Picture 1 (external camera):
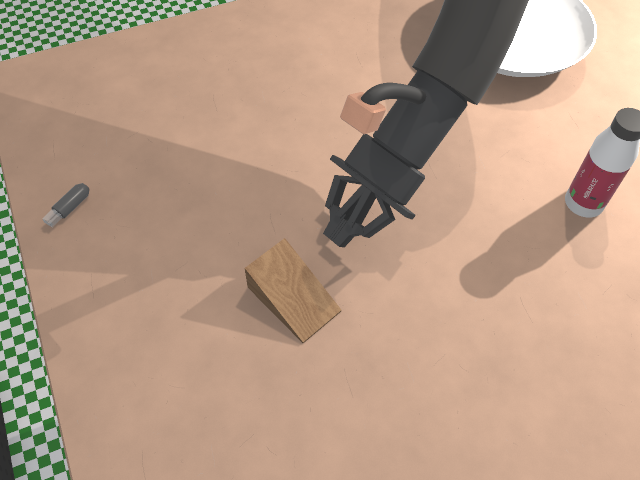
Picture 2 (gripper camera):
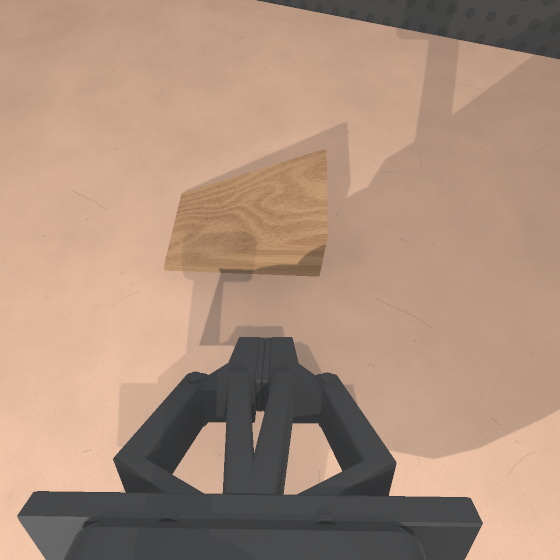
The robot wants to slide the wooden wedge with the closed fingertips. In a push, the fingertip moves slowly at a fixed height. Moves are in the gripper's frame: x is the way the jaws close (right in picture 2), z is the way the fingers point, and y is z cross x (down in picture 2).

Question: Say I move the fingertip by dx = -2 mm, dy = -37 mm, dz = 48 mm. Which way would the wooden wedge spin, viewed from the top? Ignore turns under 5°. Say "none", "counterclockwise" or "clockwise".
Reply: none
